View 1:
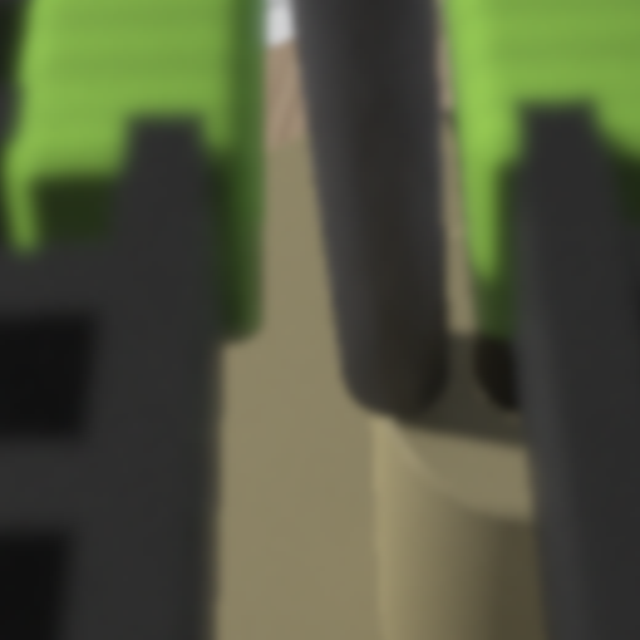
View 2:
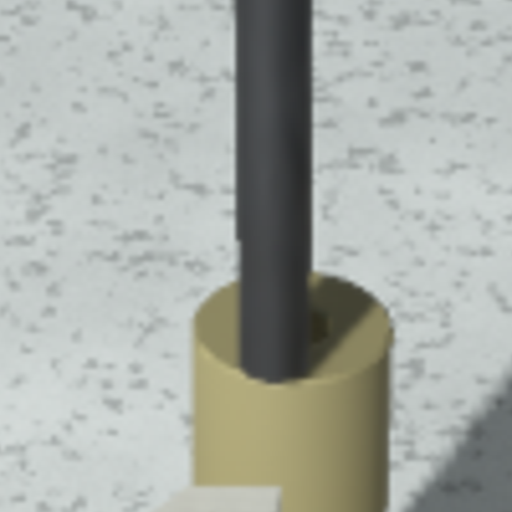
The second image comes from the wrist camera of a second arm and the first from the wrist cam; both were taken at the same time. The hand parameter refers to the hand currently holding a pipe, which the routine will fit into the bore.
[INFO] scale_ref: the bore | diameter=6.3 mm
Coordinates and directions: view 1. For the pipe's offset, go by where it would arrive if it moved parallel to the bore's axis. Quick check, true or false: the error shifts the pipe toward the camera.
True
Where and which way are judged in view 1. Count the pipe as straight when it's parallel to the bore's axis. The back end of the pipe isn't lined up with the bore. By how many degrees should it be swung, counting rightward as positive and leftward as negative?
+2°
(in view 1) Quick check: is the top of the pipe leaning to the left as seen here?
Yes.
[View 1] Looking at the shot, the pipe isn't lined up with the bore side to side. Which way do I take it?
Right
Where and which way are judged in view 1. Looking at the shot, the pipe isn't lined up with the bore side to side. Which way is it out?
Left
